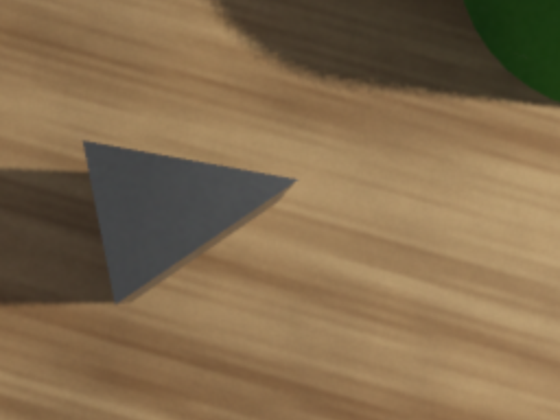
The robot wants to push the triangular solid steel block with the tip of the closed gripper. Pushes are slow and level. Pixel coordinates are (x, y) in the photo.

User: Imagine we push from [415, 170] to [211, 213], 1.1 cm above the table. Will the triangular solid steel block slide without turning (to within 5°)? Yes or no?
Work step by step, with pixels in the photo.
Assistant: In the photo, it goes mostly left.
The center of mass is at [168, 217]. Projected to the push's height, it's at [169, 221].
The push's line passes through the center of mass.
Pushing left, through the center of mass, slides it with almost no turn.
Answer: Yes
